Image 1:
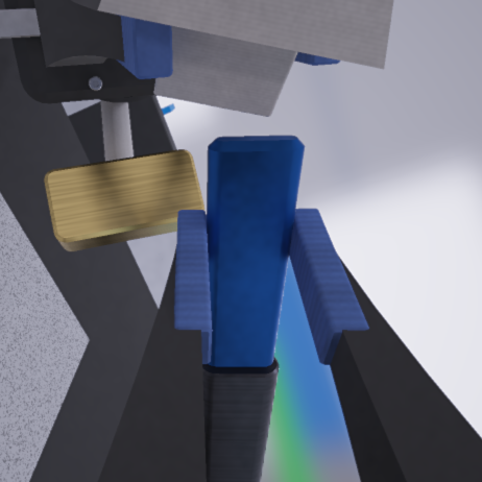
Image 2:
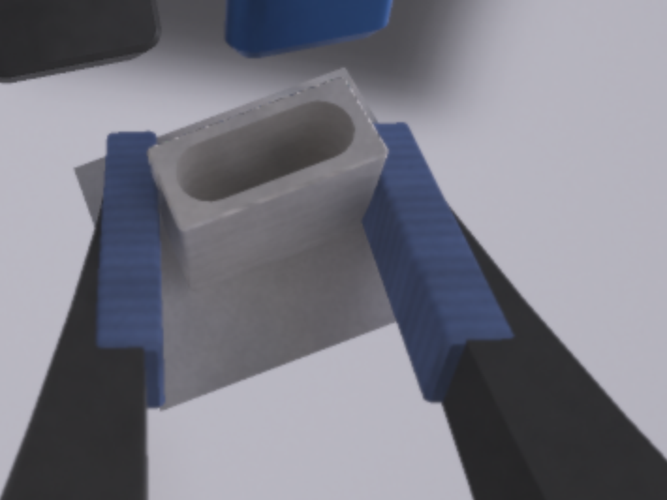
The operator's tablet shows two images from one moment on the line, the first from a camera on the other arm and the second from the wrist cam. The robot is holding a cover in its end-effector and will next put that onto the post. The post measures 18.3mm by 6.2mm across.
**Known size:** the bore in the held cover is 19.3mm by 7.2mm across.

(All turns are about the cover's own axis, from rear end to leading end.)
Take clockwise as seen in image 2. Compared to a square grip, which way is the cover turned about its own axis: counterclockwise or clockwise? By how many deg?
18° counterclockwise
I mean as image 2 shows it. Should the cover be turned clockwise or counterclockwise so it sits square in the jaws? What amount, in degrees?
18° clockwise
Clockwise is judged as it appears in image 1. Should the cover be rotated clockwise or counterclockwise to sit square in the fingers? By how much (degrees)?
18° counterclockwise
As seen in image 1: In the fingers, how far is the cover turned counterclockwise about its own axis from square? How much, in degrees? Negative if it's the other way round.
-18
